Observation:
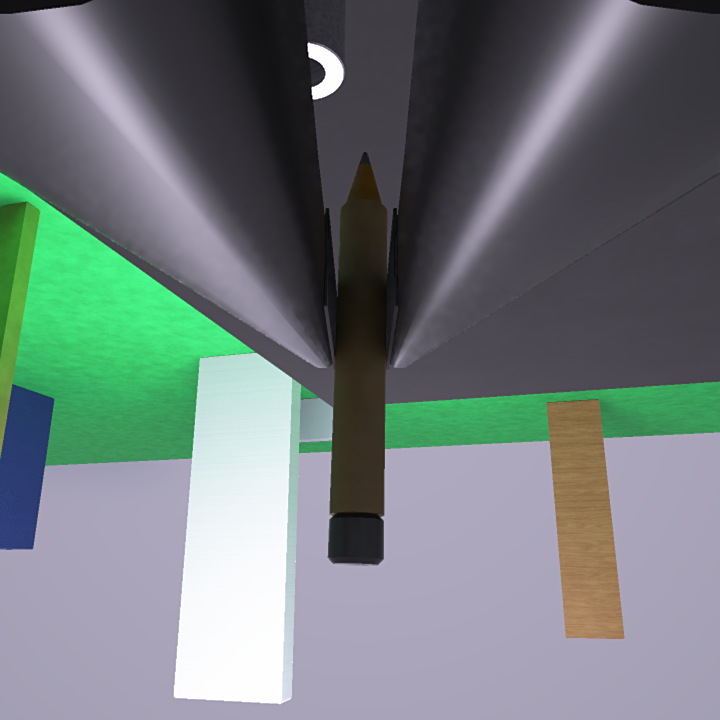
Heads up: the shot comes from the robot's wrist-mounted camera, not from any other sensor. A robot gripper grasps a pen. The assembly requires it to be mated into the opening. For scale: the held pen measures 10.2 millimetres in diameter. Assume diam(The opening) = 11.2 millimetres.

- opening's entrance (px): (302, 72)
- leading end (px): (365, 153)
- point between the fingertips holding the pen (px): (361, 331)
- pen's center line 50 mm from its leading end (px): (360, 366)
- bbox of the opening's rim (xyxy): [279, 55, 326, 88]
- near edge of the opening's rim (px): (302, 55)
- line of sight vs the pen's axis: 54°
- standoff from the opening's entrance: 0.0254 m
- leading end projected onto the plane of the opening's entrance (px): (365, 59)
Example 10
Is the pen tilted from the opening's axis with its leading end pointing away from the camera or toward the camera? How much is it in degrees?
away, 2°
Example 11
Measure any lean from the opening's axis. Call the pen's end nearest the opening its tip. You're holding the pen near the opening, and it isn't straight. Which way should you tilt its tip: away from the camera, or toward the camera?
toward
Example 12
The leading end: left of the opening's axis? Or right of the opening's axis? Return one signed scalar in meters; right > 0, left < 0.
0.0147
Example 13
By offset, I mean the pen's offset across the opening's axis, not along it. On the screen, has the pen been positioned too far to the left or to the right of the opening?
It has been positioned too far to the right.
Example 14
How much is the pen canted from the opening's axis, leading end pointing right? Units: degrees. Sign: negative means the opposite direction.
1
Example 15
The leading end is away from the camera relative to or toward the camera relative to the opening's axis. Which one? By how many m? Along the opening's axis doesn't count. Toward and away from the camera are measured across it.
toward, 0.0051 m
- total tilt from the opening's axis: 2°
